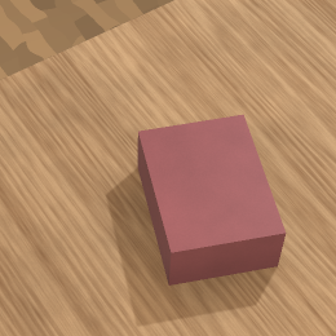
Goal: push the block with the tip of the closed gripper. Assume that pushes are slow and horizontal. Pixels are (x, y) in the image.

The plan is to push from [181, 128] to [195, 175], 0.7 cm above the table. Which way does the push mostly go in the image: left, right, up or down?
down

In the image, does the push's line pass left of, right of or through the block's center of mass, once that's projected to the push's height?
Through it

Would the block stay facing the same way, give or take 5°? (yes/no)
yes
